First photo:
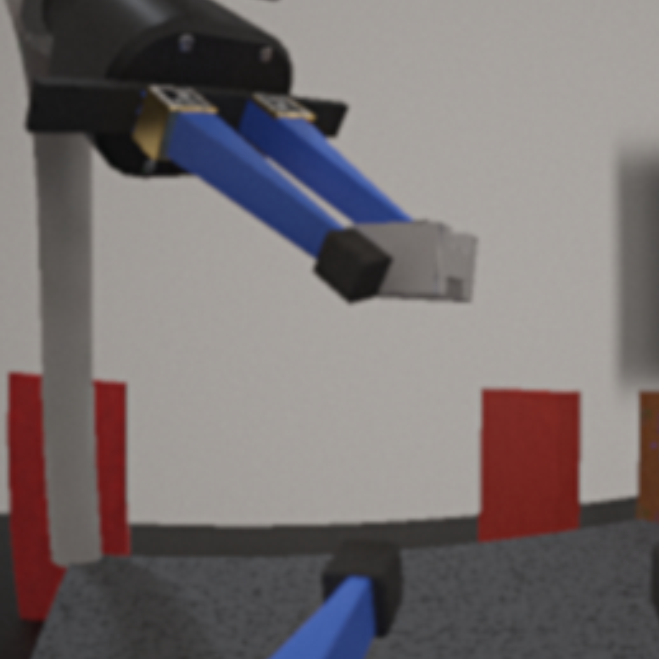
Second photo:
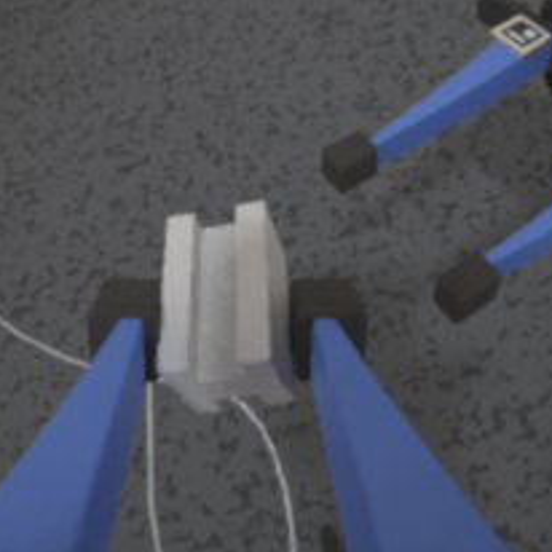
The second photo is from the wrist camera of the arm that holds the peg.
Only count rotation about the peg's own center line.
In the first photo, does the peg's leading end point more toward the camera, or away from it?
toward

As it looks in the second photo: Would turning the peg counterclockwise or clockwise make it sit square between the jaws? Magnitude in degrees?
clockwise, 16 deg

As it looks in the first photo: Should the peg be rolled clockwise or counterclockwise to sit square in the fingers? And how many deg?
counterclockwise, 16 deg

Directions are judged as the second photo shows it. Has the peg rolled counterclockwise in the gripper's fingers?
yes

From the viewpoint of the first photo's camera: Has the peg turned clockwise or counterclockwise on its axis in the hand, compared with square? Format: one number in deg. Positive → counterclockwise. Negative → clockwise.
-16
